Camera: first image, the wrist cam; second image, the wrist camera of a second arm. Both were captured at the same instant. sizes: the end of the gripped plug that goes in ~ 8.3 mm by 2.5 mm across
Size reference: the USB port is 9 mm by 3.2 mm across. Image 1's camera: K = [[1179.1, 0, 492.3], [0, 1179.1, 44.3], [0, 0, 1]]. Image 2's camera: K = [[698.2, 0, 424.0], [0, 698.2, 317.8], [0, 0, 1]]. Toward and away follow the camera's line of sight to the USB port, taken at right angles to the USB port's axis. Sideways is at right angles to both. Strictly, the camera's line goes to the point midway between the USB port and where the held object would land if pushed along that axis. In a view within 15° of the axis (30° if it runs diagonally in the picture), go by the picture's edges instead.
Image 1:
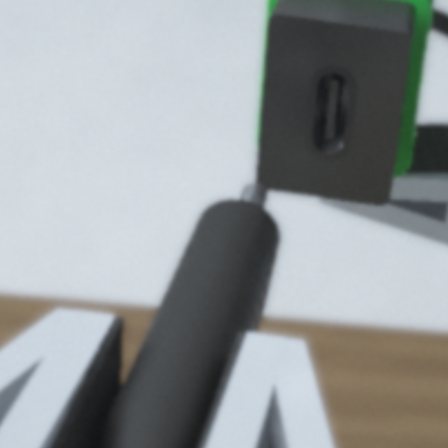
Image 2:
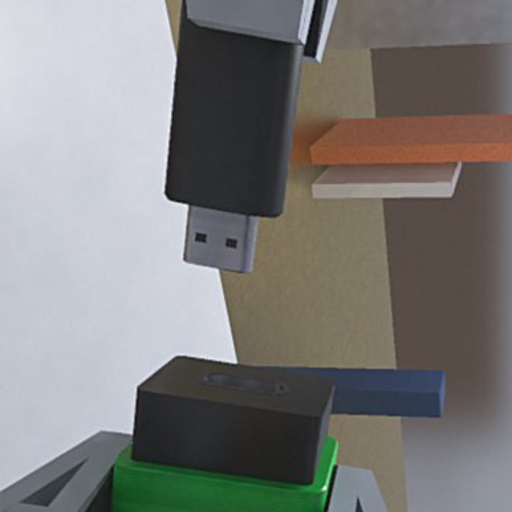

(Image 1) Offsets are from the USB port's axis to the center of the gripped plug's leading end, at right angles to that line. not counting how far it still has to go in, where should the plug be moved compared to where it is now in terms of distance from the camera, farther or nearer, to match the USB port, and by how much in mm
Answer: nearer, 6.7 mm
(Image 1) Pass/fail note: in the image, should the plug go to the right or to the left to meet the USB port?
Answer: To the right
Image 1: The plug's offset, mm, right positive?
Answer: -4.0 mm
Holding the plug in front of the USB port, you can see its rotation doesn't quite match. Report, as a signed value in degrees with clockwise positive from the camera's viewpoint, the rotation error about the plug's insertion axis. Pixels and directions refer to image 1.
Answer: +7 degrees
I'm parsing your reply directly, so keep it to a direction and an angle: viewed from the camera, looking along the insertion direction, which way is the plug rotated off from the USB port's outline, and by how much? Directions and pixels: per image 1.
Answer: clockwise 7°
